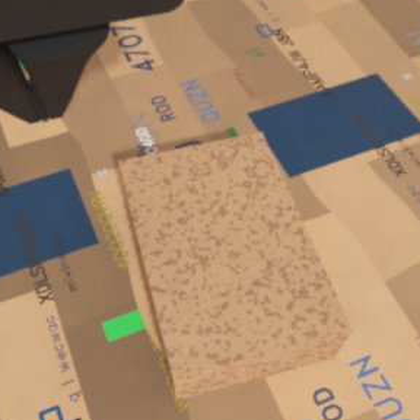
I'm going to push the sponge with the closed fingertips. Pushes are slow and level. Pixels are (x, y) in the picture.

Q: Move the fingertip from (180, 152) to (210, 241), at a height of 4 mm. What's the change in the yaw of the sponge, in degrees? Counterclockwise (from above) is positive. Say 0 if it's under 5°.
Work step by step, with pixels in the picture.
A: In the picture, it goes mostly down.
The center of mass is at (222, 256). Projected to the push's height, it's at (221, 269).
The push's line passes through the center of mass.
Pushing down, through the center of mass, slides it with almost no turn.
Answer: 0
